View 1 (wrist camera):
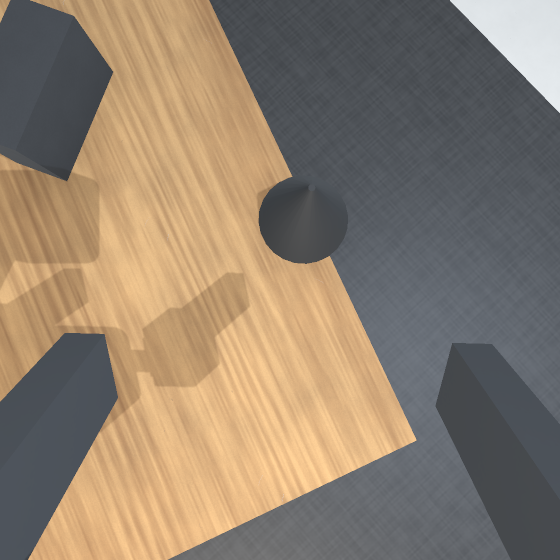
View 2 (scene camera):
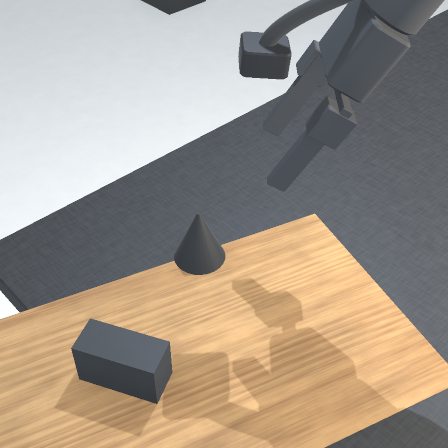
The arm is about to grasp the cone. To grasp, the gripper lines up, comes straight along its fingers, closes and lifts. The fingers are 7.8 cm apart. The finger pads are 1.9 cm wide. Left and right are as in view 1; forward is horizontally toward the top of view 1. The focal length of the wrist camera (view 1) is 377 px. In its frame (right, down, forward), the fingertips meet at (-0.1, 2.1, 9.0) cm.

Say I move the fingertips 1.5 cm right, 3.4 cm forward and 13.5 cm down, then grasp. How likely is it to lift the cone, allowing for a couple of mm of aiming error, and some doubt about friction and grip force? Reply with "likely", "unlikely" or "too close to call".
unlikely

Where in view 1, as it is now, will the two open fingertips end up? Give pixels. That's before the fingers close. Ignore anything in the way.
(239, 273) and (368, 276)
